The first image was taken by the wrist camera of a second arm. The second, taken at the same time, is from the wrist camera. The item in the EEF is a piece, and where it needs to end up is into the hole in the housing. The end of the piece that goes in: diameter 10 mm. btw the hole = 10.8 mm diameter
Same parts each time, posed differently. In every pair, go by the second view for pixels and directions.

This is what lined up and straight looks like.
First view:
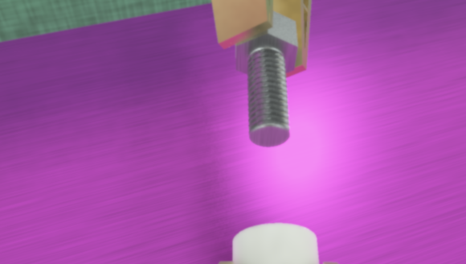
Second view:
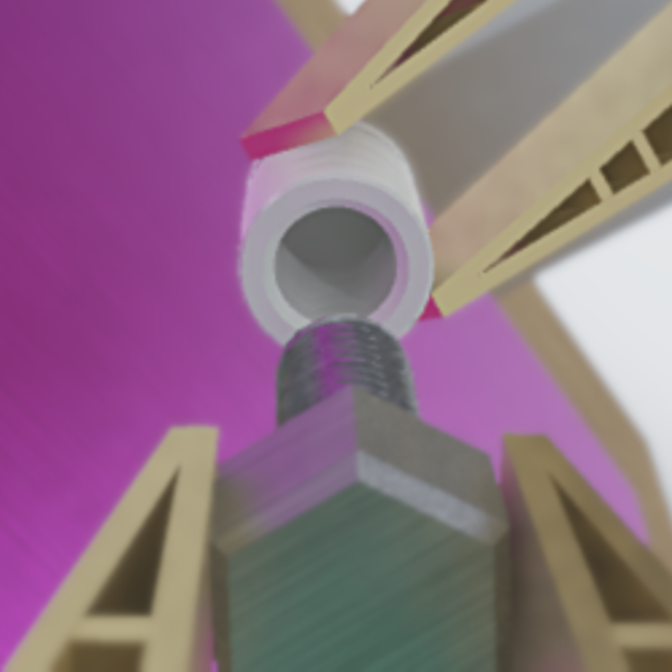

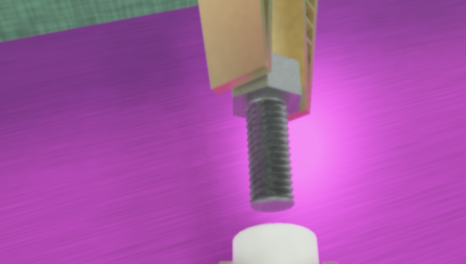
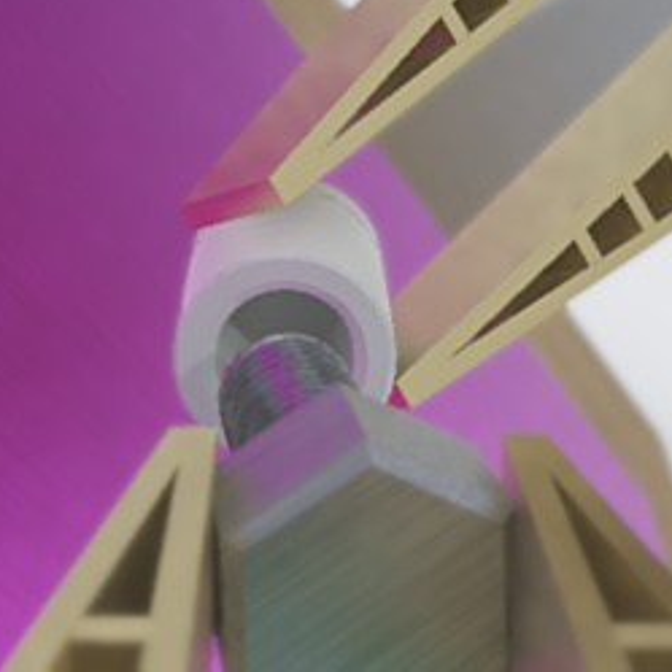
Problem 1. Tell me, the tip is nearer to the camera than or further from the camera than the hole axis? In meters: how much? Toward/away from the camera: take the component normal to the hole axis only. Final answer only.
0.0000 m

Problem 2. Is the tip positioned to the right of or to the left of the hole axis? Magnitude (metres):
Right, 0.0001 m
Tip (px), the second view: (285, 397)
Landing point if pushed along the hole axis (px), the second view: (285, 360)
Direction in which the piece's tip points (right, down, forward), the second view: [-0.18, -0.11, 0.98]
